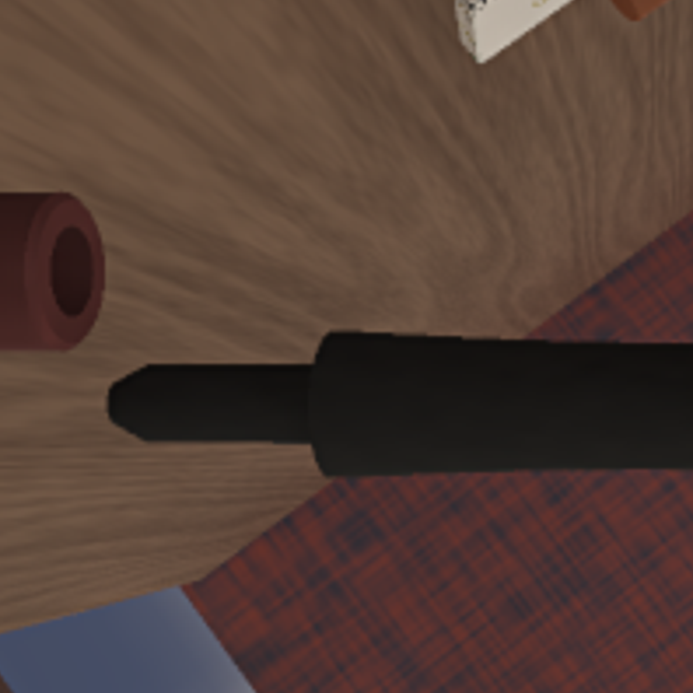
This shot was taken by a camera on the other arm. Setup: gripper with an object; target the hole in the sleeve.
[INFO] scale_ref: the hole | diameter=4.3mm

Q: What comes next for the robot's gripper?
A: Shift the object 6.3 mm up in the image and 2.3 mm towards the camera. Then slide it straight in.
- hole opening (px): (72, 271)
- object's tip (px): (116, 402)
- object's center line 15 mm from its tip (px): (417, 404)
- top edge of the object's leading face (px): (116, 381)
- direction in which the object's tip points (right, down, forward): [-0.99, 0.01, 0.15]
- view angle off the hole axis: 63°
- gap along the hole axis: 1.2 mm
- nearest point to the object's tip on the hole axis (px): (95, 271)
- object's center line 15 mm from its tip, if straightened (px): (417, 404)
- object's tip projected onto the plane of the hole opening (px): (94, 402)
